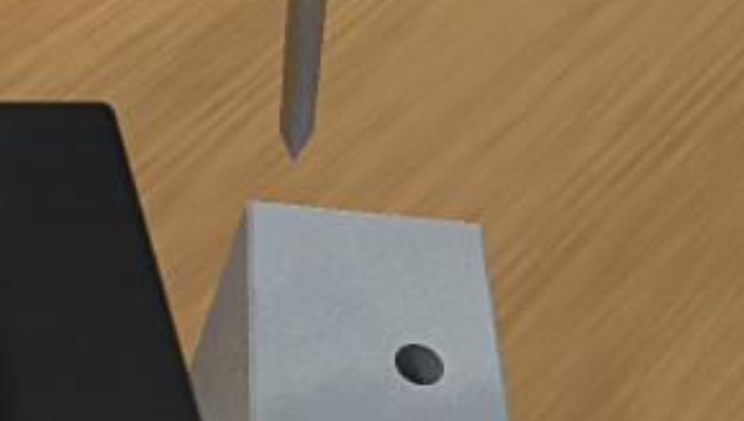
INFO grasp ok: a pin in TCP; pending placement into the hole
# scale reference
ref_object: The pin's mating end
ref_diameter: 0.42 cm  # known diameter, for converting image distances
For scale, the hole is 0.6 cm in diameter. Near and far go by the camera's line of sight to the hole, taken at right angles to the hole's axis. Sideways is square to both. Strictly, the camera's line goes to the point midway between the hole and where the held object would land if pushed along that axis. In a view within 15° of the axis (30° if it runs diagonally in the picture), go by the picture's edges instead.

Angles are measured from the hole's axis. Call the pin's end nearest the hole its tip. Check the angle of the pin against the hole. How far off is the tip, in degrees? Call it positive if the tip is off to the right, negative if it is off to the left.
+8°
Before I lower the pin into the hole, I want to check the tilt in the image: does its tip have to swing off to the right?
No
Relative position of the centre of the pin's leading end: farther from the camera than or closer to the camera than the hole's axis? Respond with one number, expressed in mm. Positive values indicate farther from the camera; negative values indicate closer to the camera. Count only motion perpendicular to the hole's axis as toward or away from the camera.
10.9
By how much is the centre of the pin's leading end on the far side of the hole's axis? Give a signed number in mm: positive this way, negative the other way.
10.9
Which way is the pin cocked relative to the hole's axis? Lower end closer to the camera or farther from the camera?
Farther
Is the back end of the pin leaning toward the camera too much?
Yes
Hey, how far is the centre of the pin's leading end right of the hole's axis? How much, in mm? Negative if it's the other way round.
-24.7
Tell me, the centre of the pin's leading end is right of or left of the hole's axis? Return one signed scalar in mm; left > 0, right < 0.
24.7
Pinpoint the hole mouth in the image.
[419, 364]
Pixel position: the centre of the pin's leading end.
[294, 158]
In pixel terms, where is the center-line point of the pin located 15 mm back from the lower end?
[300, 82]
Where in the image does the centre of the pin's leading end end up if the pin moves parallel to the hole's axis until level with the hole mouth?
[269, 223]
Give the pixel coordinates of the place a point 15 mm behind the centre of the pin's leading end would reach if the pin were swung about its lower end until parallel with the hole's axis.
[323, 79]
